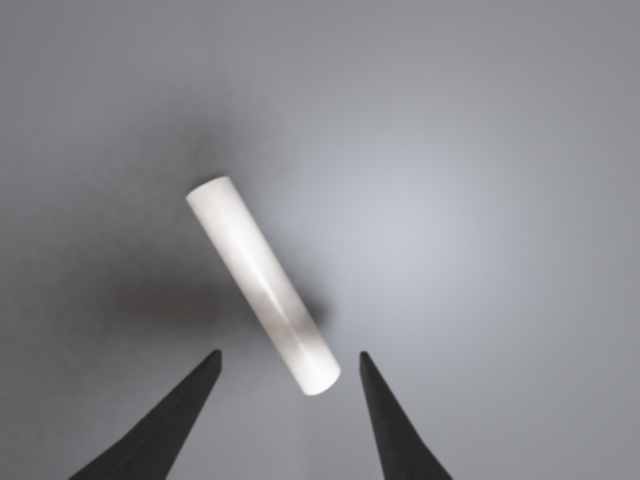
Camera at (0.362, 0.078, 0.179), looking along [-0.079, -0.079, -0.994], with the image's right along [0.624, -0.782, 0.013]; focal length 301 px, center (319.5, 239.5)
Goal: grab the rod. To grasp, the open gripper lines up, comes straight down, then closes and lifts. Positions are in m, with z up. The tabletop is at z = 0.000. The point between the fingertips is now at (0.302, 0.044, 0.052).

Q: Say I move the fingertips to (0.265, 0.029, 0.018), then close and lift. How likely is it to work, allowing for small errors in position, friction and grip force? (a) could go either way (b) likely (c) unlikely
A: c

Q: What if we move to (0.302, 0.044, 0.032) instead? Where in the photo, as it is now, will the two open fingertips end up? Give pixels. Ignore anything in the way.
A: (234, 339) and (353, 341)

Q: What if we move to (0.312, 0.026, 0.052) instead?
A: (268, 366) and (405, 368)

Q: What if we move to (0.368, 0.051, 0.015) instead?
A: (305, 226) and (416, 228)
